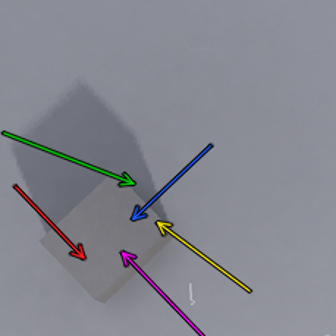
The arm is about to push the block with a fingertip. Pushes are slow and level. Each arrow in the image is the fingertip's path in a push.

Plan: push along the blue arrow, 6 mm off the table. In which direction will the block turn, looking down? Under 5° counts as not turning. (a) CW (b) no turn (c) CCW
b
